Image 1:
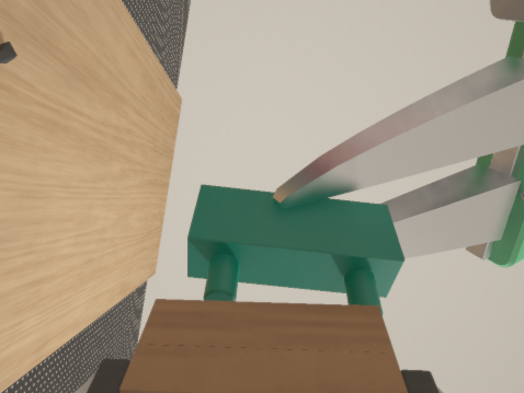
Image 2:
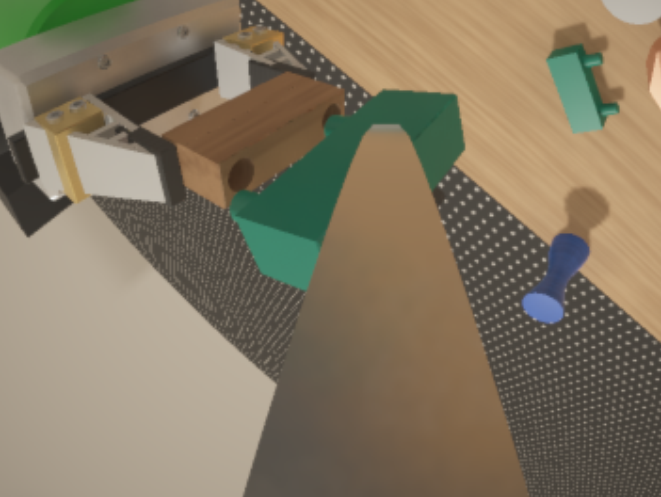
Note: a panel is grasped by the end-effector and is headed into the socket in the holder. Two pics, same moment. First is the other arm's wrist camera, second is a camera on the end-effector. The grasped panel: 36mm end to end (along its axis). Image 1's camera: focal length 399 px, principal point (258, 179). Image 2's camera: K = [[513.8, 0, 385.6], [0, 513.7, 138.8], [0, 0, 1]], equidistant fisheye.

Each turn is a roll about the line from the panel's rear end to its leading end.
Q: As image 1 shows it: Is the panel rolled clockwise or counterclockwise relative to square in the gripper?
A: clockwise

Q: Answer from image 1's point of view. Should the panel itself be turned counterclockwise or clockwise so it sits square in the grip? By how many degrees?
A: 6 degrees counterclockwise

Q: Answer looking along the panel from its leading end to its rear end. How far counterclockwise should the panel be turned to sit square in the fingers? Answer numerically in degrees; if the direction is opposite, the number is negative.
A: 6

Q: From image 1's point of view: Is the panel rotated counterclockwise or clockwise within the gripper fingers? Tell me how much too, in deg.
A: 6 degrees clockwise
